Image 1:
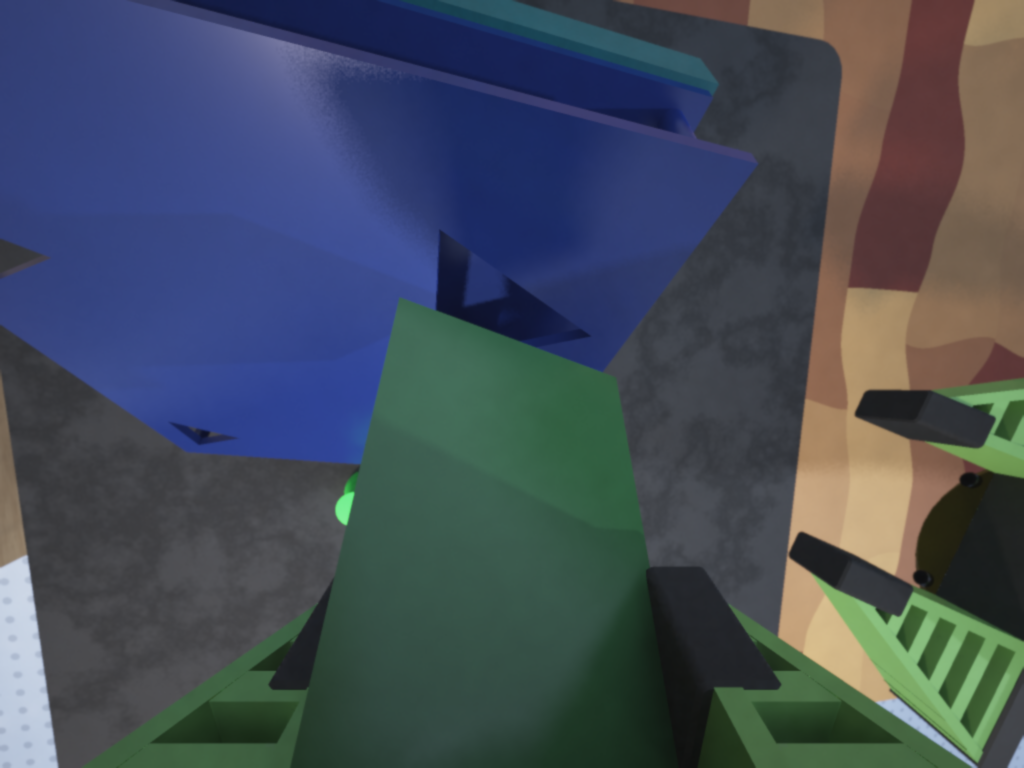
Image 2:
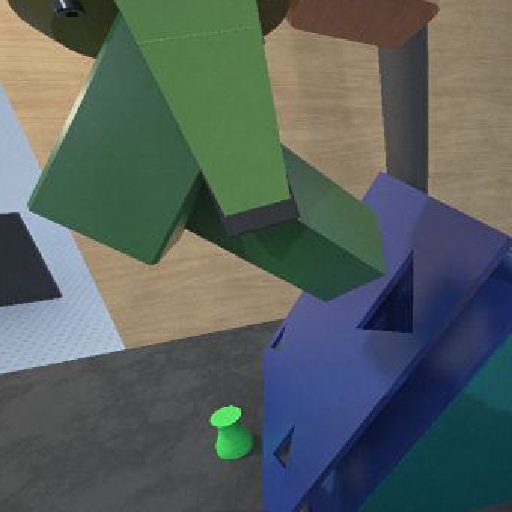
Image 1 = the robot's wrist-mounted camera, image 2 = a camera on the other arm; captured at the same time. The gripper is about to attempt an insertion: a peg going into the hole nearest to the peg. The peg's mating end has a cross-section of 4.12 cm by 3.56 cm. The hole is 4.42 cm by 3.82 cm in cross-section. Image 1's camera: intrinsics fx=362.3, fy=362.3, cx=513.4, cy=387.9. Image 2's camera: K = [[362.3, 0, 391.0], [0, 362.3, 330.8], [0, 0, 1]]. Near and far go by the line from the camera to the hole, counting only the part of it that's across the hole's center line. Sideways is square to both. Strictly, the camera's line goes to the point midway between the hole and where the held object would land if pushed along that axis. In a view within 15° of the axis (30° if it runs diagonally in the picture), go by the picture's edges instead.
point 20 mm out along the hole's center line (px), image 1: (486, 394)
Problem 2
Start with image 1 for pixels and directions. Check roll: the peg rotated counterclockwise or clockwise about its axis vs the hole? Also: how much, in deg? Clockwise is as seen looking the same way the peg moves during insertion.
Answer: counterclockwise, 12°
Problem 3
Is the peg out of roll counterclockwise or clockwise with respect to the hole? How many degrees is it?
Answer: counterclockwise, 12°
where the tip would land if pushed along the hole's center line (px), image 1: (494, 300)
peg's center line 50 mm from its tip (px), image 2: (229, 181)
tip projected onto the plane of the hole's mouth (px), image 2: (401, 288)
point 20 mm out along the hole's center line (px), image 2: (351, 278)
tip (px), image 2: (361, 263)
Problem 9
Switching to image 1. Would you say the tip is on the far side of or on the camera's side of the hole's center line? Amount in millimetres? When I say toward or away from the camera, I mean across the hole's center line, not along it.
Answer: camera's side, 7.0 mm
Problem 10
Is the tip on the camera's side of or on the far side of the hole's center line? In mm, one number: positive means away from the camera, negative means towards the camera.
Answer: -7.0
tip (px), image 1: (491, 377)
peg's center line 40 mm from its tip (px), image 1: (480, 630)
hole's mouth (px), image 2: (391, 302)
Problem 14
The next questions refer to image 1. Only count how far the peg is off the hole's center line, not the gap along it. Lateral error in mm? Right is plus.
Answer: 0.7 mm
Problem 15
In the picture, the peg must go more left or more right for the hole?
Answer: More left
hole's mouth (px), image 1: (490, 321)
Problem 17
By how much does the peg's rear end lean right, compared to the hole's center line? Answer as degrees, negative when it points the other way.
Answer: 0
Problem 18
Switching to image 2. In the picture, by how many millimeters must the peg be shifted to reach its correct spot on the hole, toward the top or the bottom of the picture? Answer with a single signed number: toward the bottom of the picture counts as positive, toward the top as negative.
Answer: +6.9 mm
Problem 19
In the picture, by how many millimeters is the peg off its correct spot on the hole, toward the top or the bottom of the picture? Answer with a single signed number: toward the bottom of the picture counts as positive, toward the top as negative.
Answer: -6.9 mm
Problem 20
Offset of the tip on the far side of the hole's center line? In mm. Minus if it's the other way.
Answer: -1.2
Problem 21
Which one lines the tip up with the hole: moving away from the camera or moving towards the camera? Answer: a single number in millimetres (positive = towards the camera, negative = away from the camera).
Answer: -1.2
